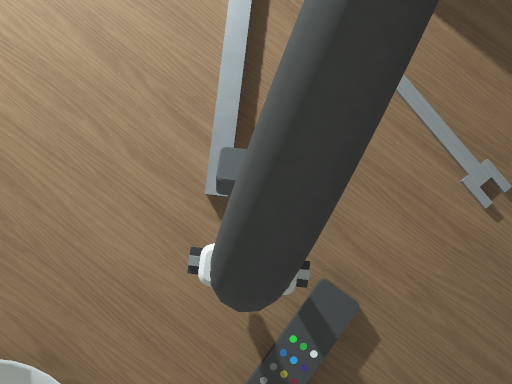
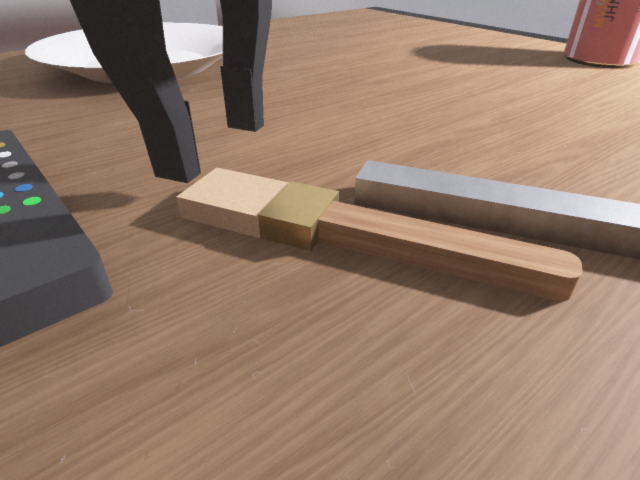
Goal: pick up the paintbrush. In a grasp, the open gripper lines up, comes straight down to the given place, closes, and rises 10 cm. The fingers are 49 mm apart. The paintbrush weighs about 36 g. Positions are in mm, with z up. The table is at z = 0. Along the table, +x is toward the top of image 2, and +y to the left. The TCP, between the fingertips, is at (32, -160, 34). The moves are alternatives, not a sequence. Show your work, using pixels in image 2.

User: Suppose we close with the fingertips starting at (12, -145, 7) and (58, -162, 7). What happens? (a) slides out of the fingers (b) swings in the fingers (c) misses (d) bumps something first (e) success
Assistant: Open fingertips: (183, 219) and (236, 174)
Their height above the table: 7 mm
Way in: clear.
The fingers overlap it by 5 mm from their tips.
Width at the pads: 33 mm
Once gripped, the pads press on it head-on.
Weight: about 36 g
Center of mass: (335, 222), 67 mm horizontally from the middle of where it's gripped
The pads can hold that.
Answer: e

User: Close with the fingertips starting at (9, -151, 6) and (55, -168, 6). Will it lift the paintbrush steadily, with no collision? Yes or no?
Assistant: Open fingertips: (195, 224) and (246, 178)
Their height above the table: 6 mm
Way in: clear.
The fingers overlap it by 6 mm from their tips.
Width at the pads: 33 mm
Once gripped, the pads press on it head-on.
Weight: about 36 g
Center of mass: (335, 222), 60 mm horizontally from the middle of where it's gripped
The pads can hold that.
Answer: Yes
